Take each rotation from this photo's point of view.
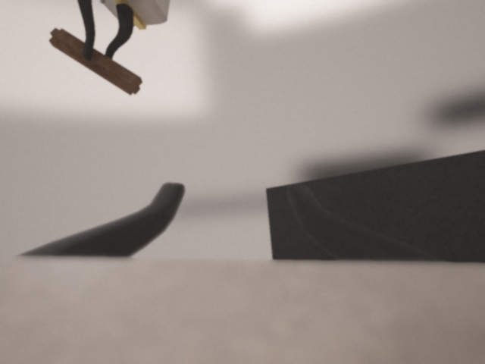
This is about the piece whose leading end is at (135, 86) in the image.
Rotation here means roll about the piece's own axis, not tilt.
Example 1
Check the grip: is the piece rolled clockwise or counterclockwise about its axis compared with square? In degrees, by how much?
Clockwise, 16°

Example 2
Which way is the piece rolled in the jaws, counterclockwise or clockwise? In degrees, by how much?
Clockwise, 16°
